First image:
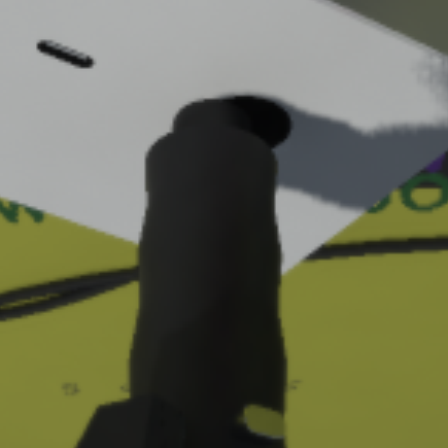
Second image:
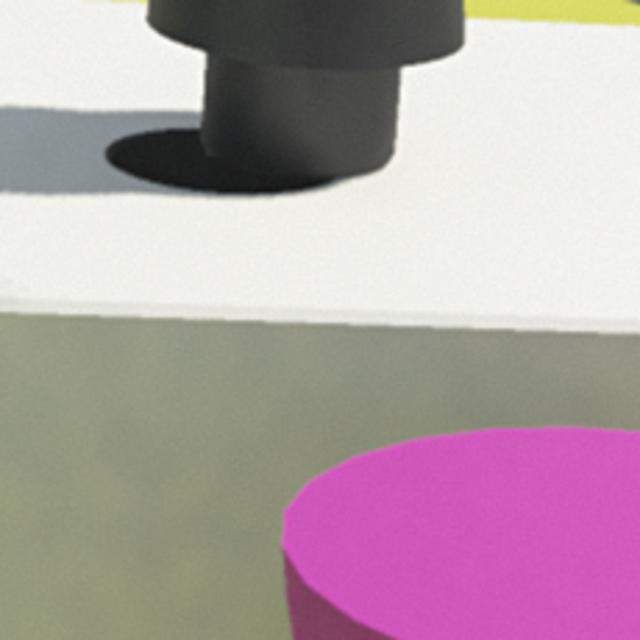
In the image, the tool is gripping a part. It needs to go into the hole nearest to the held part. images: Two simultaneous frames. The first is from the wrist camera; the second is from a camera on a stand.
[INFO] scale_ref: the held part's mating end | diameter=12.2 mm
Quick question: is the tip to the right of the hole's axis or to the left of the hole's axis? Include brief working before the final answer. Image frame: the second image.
Tip at (297, 152), hole at (223, 160)
Gap along the axis ≈ 0.2 mm
Pushed straight in, it lands at (297, 154)
Its miss has a component of 73.1 px to the right
Scale that way ≈ 16.24 px/mm
Offset = 73.1 / 16.24 = 4.5 mm
=> Right

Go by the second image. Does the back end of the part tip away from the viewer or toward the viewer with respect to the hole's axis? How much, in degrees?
0°

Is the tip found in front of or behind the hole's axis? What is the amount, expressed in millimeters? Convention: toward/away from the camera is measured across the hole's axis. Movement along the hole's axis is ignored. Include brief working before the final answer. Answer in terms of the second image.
The second image: tip at (297, 152), hole at (223, 160)
The first image: tip at (211, 123), hole at (244, 126)
Let g be the gap along the axis, d the offset away from the second image's camera, and s the offset to the right in the second image
s ≈ 4.5 mm
In the second image it looks 0.8 mm out along the axis: 0.96 g + 0.27 d = 0.8
In the first image it looks -5.0 mm across the axis (right is positive): -0.64 d - 0.77 s = -5.0
Solving: g = 0.2 mm, d = 2.4 mm
=> Behind, 2.4 mm

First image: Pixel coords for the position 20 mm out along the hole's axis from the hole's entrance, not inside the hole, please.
(246, 243)

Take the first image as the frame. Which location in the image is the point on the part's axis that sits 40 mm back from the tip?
(207, 391)

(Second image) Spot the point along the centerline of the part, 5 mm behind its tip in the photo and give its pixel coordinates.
(302, 73)

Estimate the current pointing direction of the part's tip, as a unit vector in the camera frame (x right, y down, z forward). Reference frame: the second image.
[-0.08, 0.90, 0.42]

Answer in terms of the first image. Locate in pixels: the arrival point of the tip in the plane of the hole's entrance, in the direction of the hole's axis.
(211, 122)
